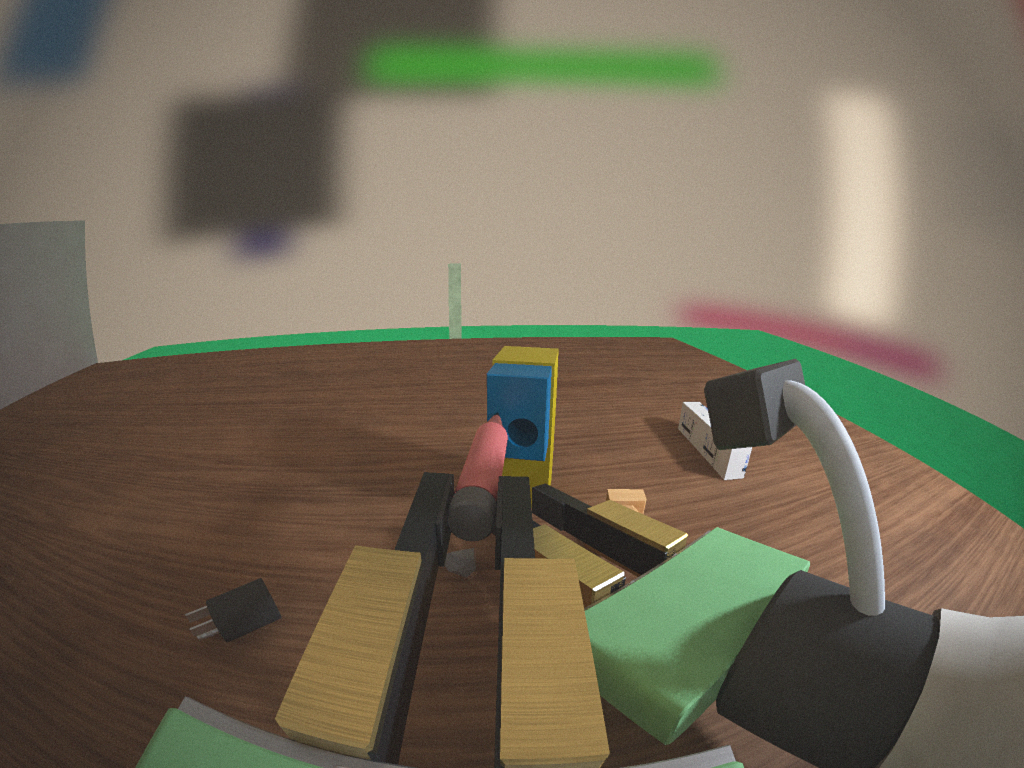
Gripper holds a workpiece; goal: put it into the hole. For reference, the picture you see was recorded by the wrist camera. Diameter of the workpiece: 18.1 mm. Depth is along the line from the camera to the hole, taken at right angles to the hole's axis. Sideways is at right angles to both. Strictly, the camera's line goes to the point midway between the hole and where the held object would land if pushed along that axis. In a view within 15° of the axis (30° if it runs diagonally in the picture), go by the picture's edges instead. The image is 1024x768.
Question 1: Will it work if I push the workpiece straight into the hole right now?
No. Tilt the workpiece's tail end 5° left and 6° away from the camera, pivoting on its leading end. Move the workpiece 20.5 mm right and 6.0 mm away from the camera. Then guide it straight in.
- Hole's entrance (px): (522, 433)
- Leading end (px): (497, 413)
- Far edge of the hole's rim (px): (516, 446)
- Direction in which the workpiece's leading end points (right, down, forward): [0.05, -0.24, 0.97]
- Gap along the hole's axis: 0.3 mm
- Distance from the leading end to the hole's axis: 21.4 mm
